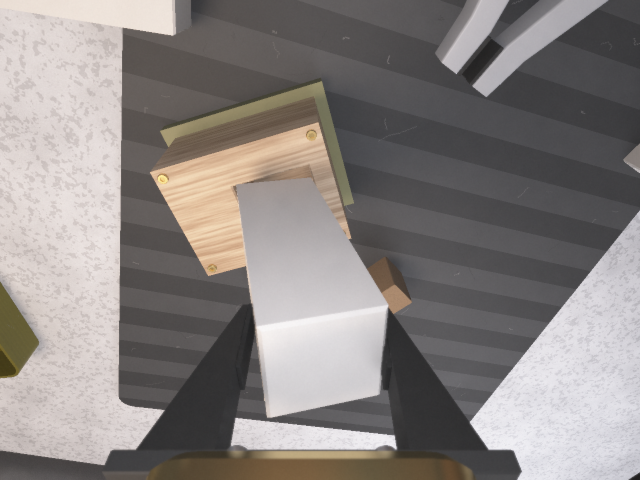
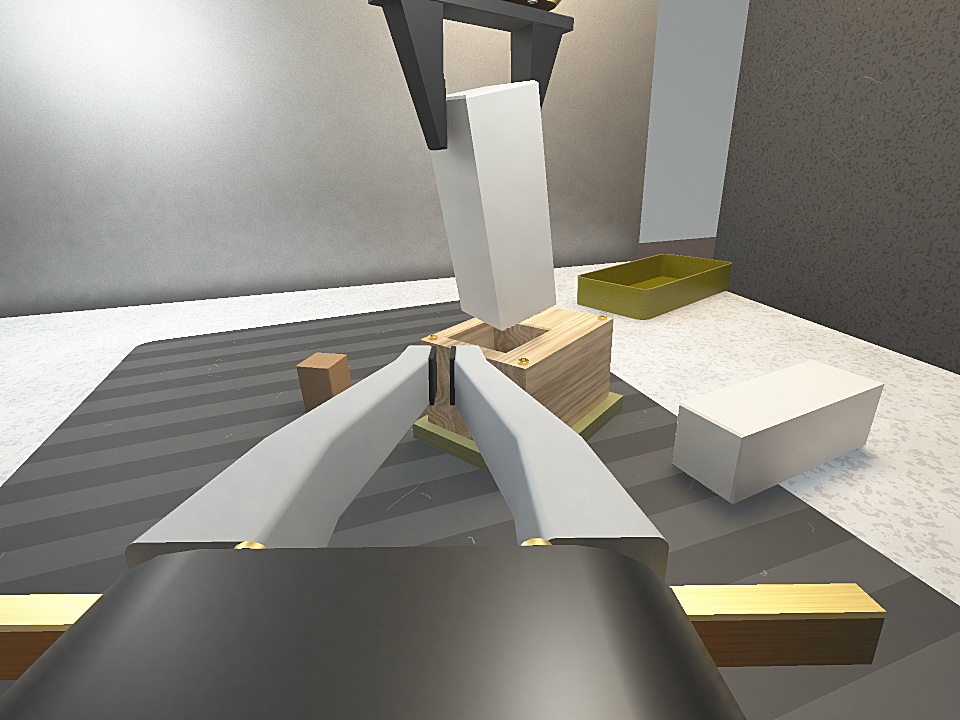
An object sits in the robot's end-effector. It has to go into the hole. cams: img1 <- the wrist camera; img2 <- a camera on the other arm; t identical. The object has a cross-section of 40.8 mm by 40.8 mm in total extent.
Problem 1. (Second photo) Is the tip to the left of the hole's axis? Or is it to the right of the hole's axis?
Right
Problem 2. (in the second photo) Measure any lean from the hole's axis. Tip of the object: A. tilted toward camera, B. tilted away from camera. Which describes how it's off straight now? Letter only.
B
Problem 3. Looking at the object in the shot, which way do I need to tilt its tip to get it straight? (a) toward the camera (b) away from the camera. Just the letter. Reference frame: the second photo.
a
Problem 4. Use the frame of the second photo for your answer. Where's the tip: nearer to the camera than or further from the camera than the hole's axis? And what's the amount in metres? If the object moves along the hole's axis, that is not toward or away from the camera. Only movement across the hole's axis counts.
Nearer, 0.0035 m
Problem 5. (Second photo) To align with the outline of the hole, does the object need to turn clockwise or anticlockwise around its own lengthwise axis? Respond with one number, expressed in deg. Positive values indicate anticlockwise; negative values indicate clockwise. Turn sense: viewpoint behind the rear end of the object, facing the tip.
16
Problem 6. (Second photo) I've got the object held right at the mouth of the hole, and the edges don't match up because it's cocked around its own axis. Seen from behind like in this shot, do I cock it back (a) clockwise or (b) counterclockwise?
b
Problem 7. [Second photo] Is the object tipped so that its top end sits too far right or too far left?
left
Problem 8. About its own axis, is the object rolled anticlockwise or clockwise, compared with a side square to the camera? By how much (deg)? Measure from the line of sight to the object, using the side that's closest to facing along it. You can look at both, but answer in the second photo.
Anticlockwise, 34 degrees
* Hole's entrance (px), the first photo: [282, 209]
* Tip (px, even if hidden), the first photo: [276, 213]
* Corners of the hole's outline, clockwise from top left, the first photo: [232, 187], [308, 165], [329, 230], [260, 249]
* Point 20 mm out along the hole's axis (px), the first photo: [281, 226]
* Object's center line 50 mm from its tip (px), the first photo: [291, 259]
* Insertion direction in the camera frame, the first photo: [-0.05, -0.55, 0.83]
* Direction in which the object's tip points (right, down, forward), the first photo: [-0.23, -0.48, 0.85]
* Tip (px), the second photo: [508, 309]
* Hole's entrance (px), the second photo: [498, 333]
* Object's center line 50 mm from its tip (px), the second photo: [496, 227]
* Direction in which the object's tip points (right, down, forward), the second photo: [0.16, 0.84, 0.52]
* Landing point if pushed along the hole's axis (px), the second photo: [508, 334]
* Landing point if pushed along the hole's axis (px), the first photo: [277, 200]
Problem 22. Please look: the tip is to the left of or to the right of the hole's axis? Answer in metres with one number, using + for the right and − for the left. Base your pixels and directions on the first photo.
-0.0037
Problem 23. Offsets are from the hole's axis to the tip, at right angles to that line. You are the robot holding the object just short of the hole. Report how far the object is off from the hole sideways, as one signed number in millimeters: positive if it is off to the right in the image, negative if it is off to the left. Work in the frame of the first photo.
-3.7 mm
